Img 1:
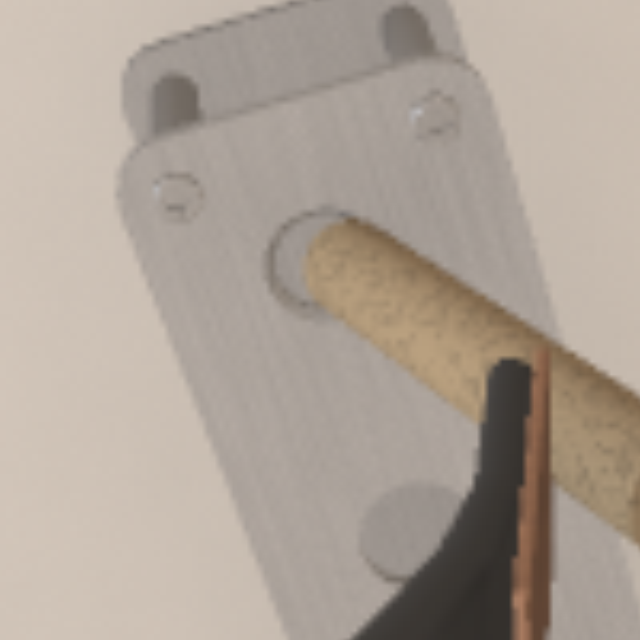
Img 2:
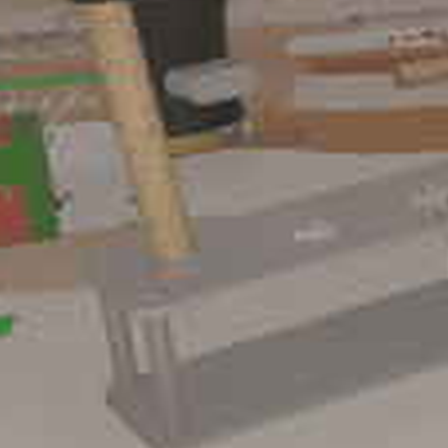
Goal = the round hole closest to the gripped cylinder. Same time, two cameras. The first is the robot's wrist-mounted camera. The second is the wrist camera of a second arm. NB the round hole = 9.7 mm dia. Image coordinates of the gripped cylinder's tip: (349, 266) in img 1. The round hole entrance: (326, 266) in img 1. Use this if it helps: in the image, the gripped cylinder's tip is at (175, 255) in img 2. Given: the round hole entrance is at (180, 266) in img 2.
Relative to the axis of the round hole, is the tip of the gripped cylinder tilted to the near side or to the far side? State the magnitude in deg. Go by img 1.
2° to the far side
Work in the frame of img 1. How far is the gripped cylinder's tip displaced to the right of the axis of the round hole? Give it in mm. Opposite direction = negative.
2.1
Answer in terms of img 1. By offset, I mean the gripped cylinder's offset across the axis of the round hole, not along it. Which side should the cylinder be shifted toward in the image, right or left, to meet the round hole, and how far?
Left, 2.1 mm
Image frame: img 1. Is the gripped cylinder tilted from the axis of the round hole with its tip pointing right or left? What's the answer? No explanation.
Left
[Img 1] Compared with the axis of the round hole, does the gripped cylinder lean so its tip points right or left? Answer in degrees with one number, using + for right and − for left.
-18
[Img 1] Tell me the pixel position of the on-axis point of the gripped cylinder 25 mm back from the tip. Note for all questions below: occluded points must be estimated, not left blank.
(458, 342)
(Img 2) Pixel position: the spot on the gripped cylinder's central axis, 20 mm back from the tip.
(148, 157)
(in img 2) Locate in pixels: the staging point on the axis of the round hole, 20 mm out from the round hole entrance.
(164, 170)
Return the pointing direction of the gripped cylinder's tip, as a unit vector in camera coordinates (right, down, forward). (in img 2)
[0.22, 0.94, 0.25]
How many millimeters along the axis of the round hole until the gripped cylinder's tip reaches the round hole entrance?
1.6 mm
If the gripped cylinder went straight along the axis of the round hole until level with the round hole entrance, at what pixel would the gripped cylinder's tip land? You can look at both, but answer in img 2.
(176, 263)
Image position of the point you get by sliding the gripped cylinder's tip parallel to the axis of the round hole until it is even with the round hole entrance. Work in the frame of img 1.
(347, 260)
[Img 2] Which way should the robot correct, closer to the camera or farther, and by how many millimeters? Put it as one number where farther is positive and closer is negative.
-2.0 mm
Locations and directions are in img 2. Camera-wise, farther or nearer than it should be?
Farther
